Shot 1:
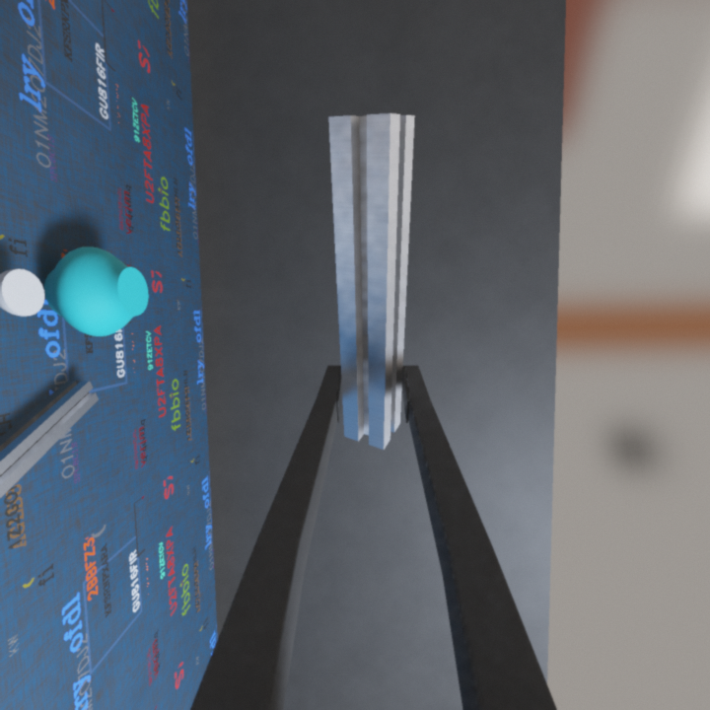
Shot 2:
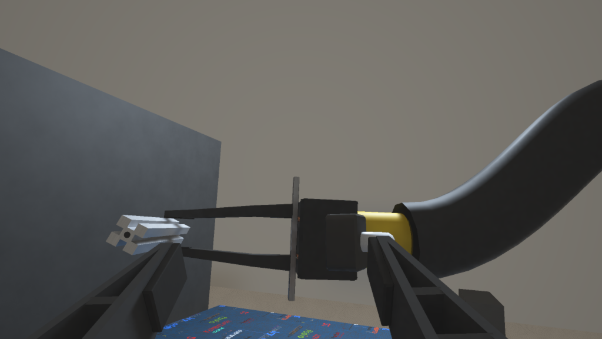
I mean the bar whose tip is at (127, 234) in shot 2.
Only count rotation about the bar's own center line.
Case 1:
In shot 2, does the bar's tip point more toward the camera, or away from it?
toward
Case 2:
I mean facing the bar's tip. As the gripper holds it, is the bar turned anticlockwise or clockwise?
clockwise
